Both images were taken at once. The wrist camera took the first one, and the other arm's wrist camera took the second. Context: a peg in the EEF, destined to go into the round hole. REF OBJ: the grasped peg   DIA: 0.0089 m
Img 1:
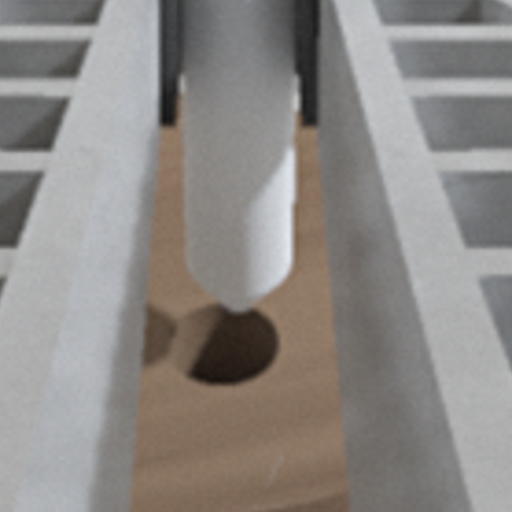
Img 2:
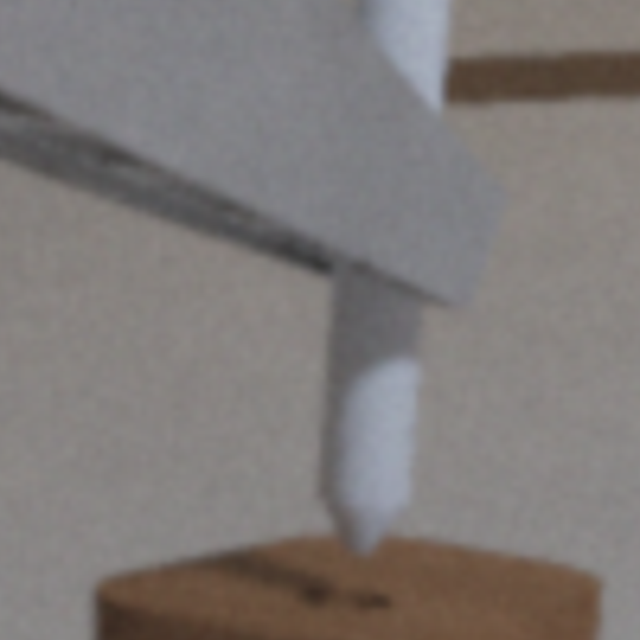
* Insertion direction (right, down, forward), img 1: [0.04, 0.82, 0.58]
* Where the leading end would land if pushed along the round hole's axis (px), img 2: (355, 601)
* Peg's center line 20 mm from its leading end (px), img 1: (238, 129)
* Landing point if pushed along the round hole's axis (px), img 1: (240, 341)
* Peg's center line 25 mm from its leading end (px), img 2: (377, 294)

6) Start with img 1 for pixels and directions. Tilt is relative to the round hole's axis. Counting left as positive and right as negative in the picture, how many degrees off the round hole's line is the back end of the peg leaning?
-2°
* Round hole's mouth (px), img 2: (343, 598)
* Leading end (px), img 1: (238, 301)
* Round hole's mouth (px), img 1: (223, 343)
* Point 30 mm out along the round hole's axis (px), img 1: (208, 84)
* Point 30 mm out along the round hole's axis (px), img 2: (359, 292)
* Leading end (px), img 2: (358, 550)
